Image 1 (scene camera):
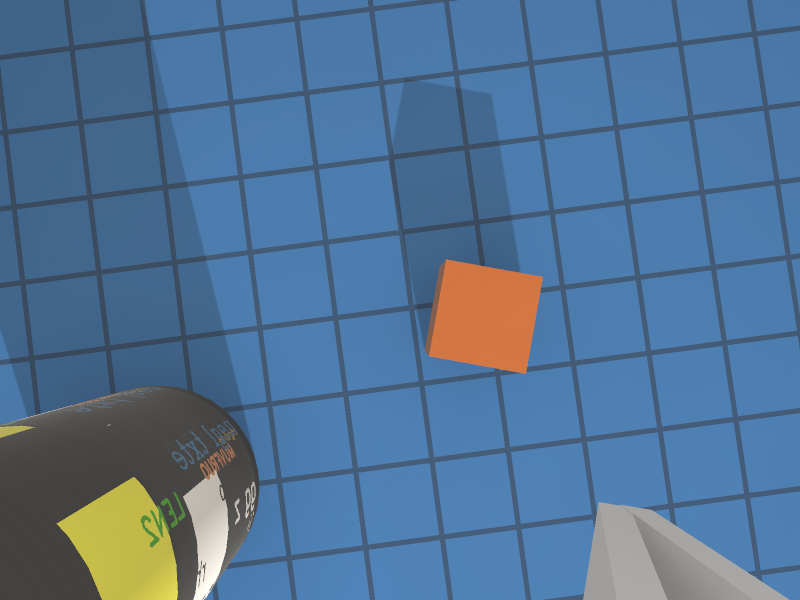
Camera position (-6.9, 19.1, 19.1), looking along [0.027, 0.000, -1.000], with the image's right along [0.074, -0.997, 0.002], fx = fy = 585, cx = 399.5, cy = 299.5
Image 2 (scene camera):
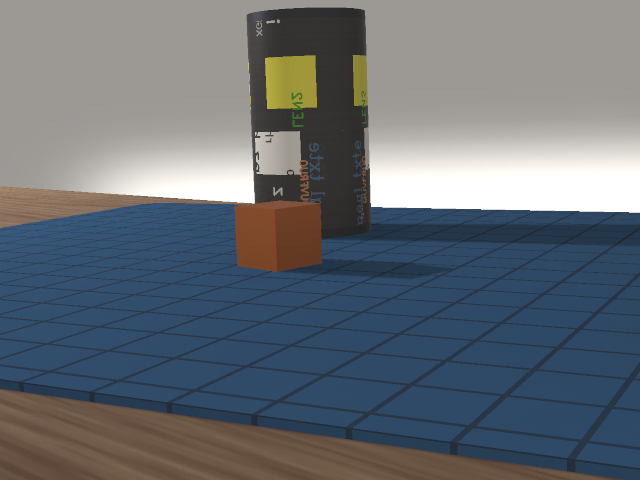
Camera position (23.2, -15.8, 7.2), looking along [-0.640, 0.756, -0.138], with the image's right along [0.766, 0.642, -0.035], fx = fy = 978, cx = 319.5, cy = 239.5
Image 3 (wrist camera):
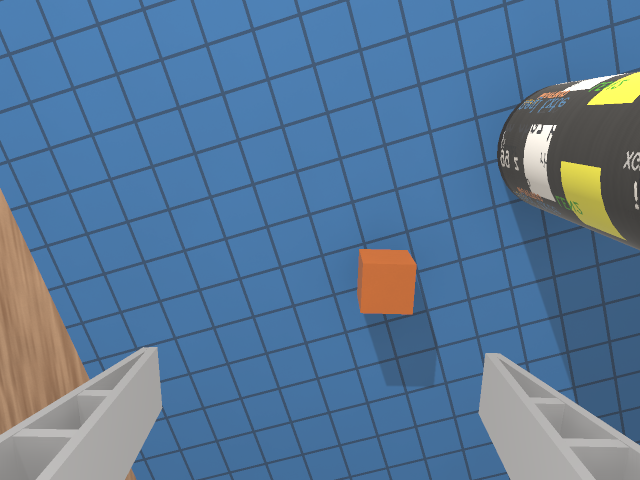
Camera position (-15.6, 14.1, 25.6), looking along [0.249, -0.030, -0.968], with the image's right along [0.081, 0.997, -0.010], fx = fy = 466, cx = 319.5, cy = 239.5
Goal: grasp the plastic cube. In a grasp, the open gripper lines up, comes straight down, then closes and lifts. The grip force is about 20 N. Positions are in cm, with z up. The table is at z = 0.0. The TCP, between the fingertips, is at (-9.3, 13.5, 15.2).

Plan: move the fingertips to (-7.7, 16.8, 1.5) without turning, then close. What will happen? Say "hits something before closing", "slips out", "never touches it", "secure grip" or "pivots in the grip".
secure grip
